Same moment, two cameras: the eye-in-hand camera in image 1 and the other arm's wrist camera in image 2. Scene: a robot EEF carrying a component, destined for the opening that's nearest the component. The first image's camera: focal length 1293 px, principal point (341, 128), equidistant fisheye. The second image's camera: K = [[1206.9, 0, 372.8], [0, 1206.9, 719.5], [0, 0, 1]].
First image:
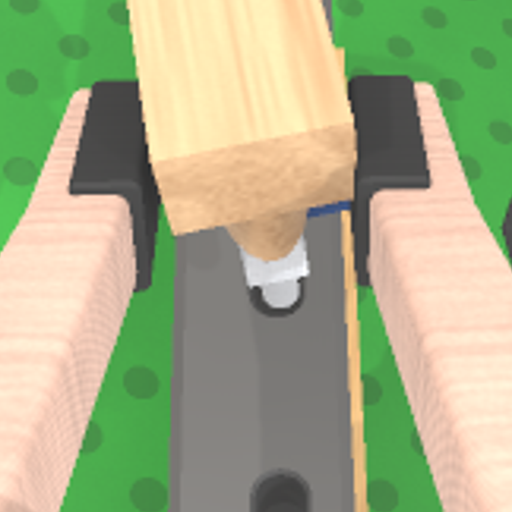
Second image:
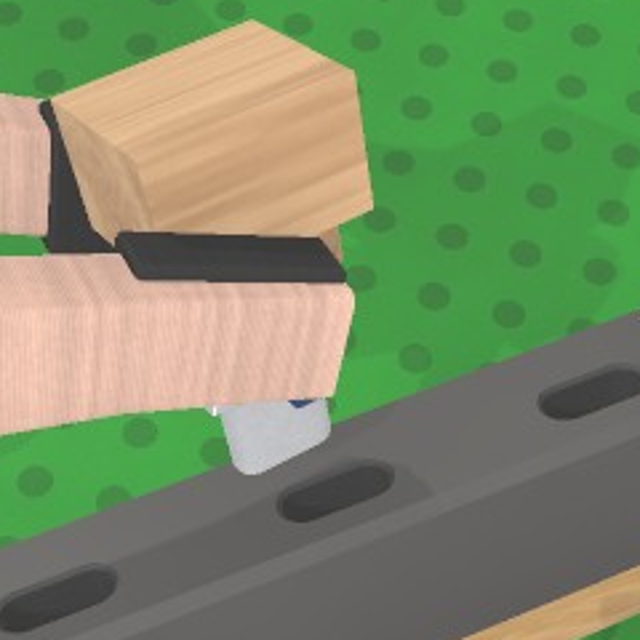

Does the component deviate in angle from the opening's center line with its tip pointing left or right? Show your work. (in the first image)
Tip at (275, 265)
30 mm back along its center line: (251, 143)
If it were straight, that would be at (266, 143)
The difference has a component of 14.8 px left
At about 8.09 px/mm, that's 14.8 / 8.09 = 1.8 mm
Its back end leans asin(1.8 / 30) = 3° that way, so its tip points right
Final answer: Right
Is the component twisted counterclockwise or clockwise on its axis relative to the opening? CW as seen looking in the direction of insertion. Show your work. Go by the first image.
Across its tip, its midline runs from (258, 269) to (292, 262)
Matched to the opening, that would run from (258, 266) to (292, 264)
So it's rolled about 10° counterclockwise
Final answer: Counterclockwise
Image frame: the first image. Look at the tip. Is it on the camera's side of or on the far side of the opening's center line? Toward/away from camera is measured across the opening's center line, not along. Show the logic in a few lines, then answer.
The first image: tip at (275, 265), opening at (276, 265)
The second image: tip at (283, 448), opening at (335, 490)
Let g be the gap along the axis, d the offset away from the first image's camera, and s the offset to the right in the first image
s ≈ -0.2 mm
In the first image it looks 0.0 mm out along the axis: 0.51 g + 0.86 d = 0.0
In the second image it looks 6.7 mm out along the axis: 0.75 g + 0.21 d - 0.63 s = 6.7
Solving: g = 10.5 mm, d = -6.2 mm
Final answer: Camera's side
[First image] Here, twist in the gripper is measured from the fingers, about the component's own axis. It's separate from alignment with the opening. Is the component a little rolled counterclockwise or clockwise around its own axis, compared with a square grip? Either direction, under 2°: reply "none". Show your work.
Across its tip, its midline runs from (258, 269) to (292, 262)
Square in the fingers, that would run from (258, 266) to (292, 264)
So it's rolled about 10° counterclockwise
Final answer: Counterclockwise
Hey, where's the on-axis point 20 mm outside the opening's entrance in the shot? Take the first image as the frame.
(271, 193)
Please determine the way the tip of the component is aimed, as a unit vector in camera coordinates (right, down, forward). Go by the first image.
[0.06, 0.59, 0.80]
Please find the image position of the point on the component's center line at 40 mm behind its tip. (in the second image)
(215, 157)
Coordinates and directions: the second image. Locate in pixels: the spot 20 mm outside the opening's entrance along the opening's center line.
(315, 375)
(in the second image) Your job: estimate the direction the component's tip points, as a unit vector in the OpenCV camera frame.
[0.13, 0.64, 0.75]
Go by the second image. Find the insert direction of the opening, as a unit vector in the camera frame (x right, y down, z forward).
[0.11, 0.60, 0.79]
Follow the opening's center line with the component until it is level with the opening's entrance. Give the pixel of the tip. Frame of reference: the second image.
(296, 505)
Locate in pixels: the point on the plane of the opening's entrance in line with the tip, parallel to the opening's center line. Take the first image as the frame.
(278, 301)
